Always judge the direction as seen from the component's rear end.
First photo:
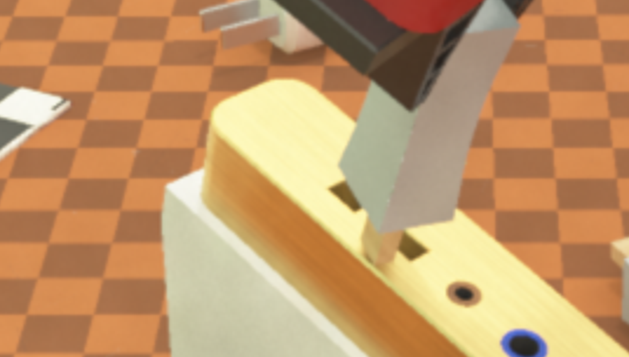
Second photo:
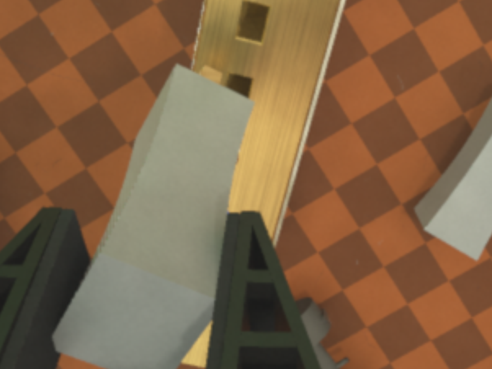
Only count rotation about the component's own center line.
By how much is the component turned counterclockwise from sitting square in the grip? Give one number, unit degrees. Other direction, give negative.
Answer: -29
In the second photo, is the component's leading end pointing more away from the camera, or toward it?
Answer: away
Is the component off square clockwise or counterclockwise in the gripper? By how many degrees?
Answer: 29° clockwise
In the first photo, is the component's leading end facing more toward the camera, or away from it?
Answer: away
